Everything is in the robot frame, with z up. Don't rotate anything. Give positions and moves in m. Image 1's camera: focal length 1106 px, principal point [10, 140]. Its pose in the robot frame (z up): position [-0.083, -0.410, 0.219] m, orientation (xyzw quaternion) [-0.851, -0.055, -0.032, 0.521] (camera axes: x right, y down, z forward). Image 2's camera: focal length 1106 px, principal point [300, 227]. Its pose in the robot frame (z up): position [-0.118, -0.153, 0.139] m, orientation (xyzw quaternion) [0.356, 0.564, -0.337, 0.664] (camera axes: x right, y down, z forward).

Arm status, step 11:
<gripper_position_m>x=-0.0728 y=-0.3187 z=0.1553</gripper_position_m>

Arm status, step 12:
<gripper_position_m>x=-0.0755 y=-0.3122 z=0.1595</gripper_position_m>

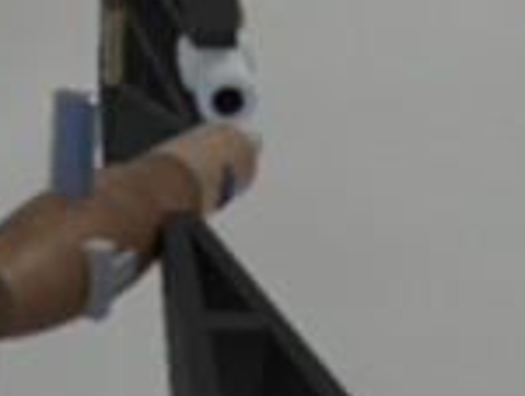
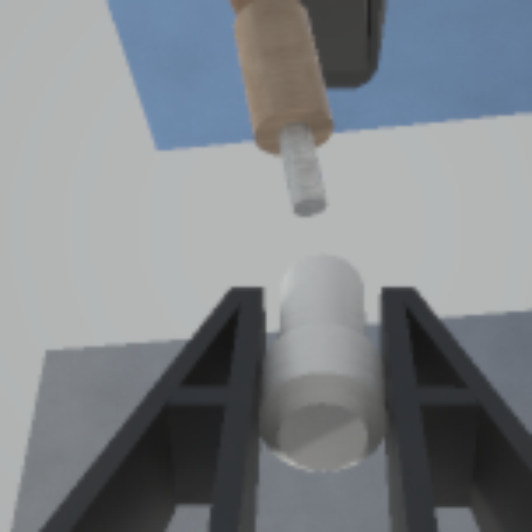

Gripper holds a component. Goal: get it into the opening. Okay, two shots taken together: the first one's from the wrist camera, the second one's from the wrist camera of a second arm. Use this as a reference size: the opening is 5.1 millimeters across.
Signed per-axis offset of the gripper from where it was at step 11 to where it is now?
x=-0.0027 y=0.0065 z=0.0042
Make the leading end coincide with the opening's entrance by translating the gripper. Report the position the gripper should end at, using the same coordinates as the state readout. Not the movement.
x=-0.0757 y=-0.2937 z=0.1573
